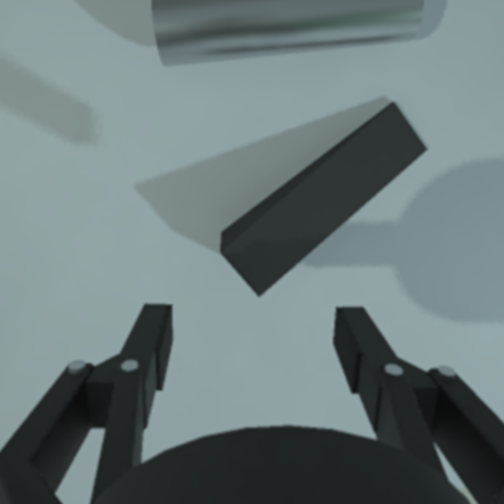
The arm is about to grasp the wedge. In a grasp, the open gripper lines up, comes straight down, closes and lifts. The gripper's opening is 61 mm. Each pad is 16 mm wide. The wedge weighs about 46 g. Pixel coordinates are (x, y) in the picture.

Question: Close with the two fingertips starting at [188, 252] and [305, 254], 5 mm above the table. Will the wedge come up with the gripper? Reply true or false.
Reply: false
